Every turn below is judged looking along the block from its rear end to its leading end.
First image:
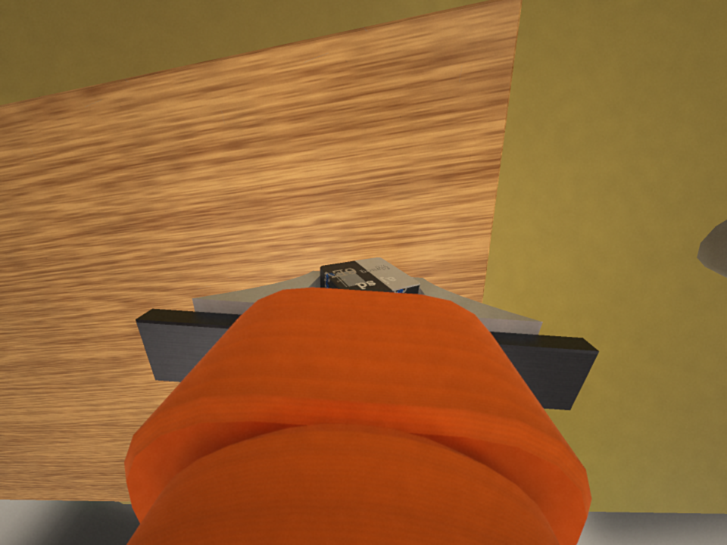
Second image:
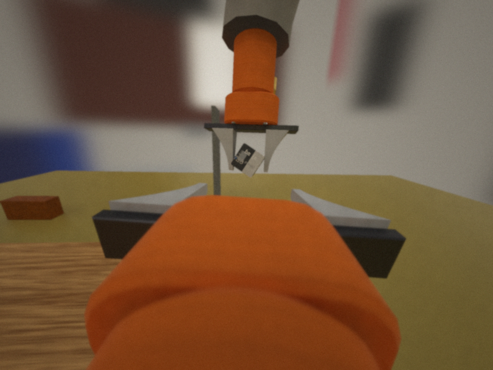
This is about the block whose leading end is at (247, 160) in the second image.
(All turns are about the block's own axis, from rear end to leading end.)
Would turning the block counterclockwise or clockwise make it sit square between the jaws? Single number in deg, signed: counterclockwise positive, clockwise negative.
-31
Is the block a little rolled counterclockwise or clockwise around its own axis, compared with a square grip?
Counterclockwise
